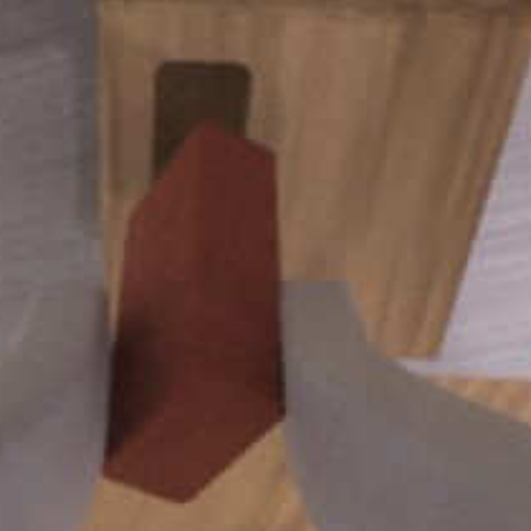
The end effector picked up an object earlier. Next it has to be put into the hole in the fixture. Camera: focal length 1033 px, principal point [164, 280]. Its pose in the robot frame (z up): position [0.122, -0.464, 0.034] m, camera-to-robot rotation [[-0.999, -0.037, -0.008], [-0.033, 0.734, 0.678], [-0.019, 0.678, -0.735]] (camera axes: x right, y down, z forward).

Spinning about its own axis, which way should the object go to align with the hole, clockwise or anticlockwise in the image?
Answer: It should go anticlockwise.

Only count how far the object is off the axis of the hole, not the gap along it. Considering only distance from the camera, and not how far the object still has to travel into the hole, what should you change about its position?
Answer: Move it closer to the camera

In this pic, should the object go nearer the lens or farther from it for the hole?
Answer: Nearer

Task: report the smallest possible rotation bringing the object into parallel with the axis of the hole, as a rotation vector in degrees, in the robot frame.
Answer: [3, -2, 0]

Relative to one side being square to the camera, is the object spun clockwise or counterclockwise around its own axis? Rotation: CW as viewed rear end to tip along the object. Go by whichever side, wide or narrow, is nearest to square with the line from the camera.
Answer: Clockwise

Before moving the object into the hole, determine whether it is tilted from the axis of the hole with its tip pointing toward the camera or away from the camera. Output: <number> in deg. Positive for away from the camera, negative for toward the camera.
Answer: -2

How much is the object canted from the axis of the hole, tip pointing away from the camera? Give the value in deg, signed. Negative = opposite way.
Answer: -2

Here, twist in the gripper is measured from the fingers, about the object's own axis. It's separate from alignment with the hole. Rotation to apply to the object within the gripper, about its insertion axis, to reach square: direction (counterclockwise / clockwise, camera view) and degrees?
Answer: counterclockwise, 32°

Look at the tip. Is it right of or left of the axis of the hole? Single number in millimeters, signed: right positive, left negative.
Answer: 0

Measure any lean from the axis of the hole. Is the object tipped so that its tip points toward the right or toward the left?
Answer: Its tip points toward the right.

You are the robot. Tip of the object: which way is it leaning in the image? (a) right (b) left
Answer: a

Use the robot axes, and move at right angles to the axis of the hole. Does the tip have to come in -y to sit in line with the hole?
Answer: Yes

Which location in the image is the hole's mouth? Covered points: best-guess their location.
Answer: [199, 134]

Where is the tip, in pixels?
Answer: [199, 189]

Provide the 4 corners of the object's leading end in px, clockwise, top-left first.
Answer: [203, 113], [282, 153], [196, 256], [122, 222]

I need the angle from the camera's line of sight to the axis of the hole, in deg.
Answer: 35°

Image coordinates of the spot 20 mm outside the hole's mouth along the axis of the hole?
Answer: [200, 255]

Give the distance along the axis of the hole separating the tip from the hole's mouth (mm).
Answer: 4 mm

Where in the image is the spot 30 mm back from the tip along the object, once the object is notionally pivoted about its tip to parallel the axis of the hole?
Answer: [201, 400]

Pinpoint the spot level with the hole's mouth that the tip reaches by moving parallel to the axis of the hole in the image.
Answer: [199, 165]
